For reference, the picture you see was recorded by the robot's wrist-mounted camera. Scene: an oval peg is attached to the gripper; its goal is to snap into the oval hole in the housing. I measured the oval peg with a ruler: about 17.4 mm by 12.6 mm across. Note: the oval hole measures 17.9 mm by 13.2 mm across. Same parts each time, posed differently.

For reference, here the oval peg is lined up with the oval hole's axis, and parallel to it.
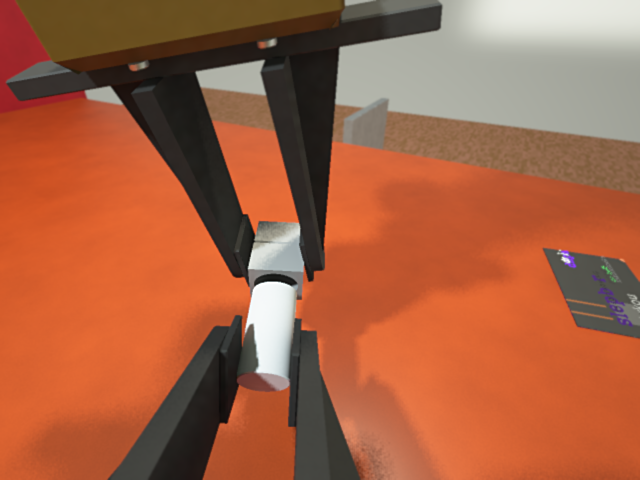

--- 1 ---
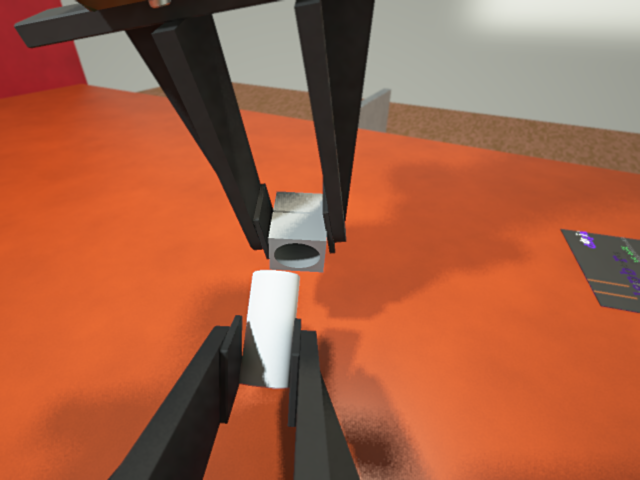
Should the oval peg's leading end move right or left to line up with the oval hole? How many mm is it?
right, 6.9 mm
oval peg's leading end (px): (276, 274)
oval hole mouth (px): (297, 255)
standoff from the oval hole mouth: 10.5 mm

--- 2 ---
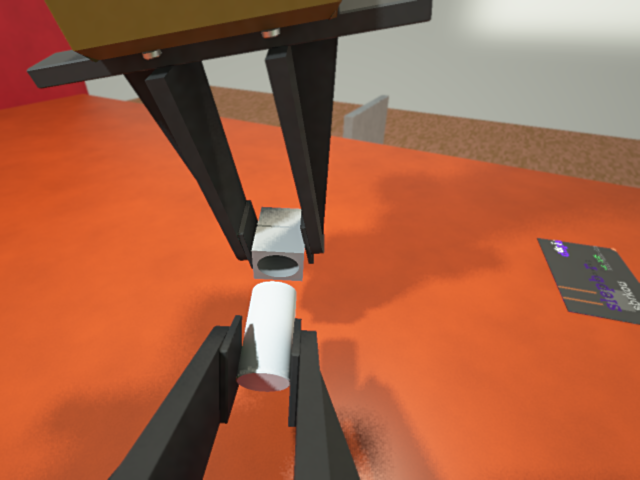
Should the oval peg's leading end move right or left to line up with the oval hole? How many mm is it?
0.0 mm
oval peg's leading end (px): (274, 291)
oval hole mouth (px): (278, 266)
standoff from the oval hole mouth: 14.2 mm

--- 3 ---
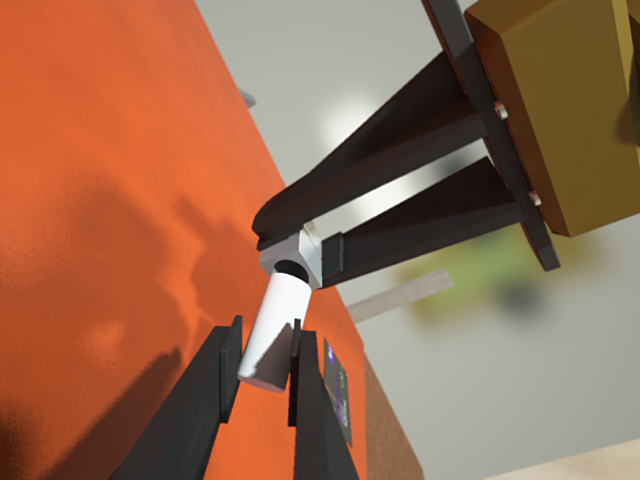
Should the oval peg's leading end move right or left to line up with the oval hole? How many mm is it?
0.0 mm
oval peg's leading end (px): (290, 283)
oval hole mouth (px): (291, 275)
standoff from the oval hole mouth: 4.2 mm

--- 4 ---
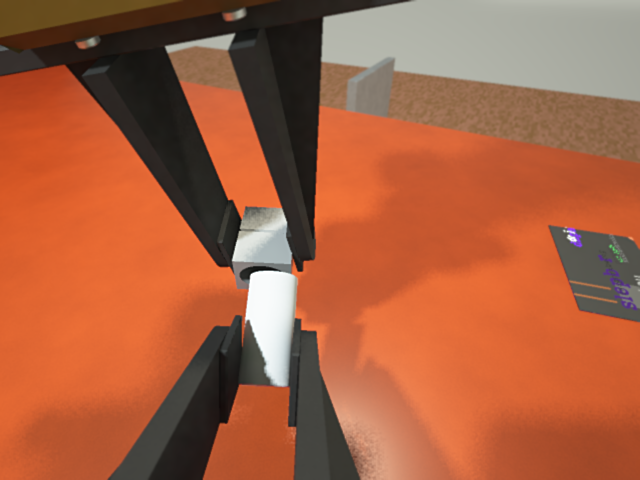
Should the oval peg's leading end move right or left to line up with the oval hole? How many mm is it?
left, 4.3 mm
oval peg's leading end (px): (274, 276)
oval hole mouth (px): (262, 276)
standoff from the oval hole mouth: 2.6 mm

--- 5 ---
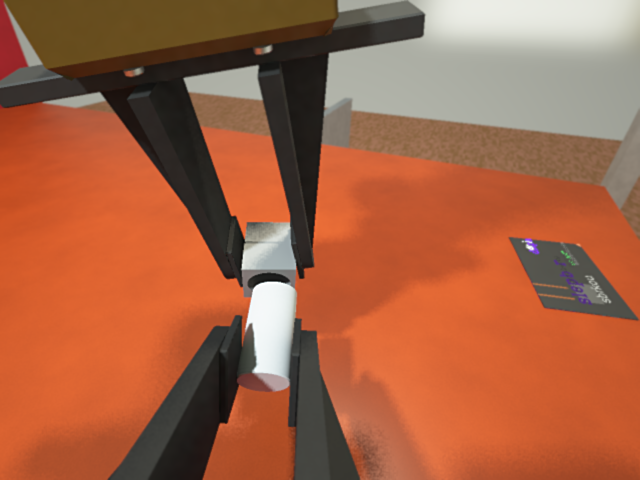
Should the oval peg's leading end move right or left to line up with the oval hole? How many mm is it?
left, 2.4 mm
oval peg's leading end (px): (275, 292)
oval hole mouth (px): (269, 283)
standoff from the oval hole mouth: 6.4 mm

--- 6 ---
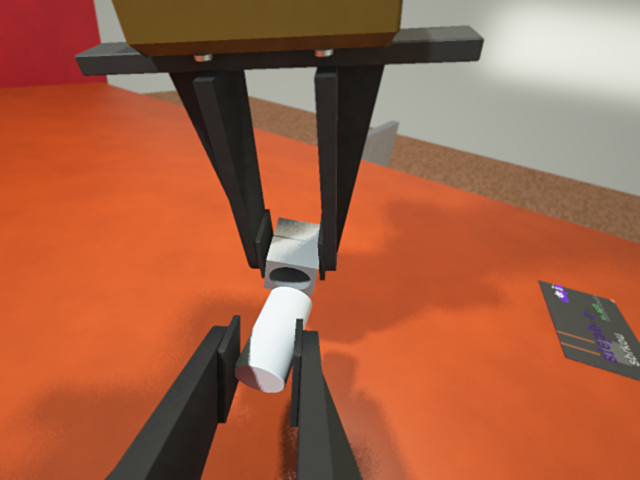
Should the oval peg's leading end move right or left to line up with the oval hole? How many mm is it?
left, 2.1 mm
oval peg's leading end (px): (291, 299)
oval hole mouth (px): (289, 278)
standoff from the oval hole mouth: 11.2 mm

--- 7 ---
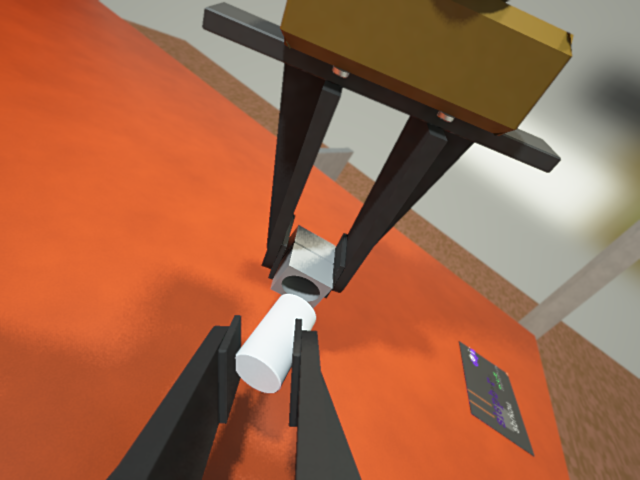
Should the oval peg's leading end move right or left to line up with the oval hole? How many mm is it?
left, 0.1 mm
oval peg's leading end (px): (297, 310)
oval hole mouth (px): (300, 288)
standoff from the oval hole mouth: 12.7 mm
